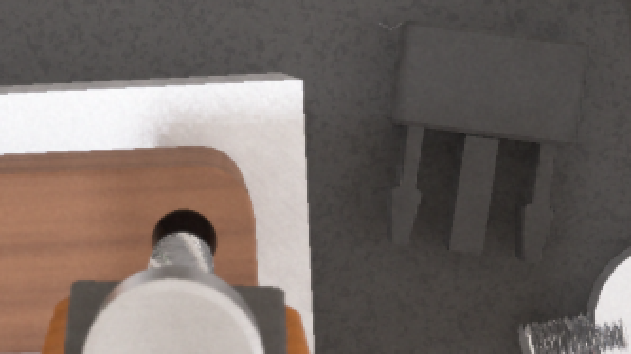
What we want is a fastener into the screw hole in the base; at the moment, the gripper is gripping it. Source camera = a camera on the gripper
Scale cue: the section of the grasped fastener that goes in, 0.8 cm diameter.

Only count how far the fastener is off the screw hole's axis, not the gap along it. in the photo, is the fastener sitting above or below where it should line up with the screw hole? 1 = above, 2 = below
1
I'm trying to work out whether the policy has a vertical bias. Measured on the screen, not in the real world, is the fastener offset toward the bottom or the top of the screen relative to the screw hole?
Top
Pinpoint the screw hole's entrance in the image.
[184, 241]
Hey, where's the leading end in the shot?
[181, 263]
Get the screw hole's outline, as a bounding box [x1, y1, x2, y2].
[151, 209, 216, 273]
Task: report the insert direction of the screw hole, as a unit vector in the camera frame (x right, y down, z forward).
[0.09, -0.05, 0.99]
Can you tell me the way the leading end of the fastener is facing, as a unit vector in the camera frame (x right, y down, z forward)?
[0.09, -0.05, 0.99]
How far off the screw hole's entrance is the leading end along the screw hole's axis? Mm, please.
Can't tell exactly when looking along the axis: roughly 24 to 44 mm. A look from the side would settle it.
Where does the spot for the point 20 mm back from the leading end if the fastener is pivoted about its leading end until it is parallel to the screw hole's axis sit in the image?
[179, 294]
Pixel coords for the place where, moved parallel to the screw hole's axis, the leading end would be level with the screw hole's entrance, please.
[183, 231]
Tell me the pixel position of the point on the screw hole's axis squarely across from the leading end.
[181, 275]
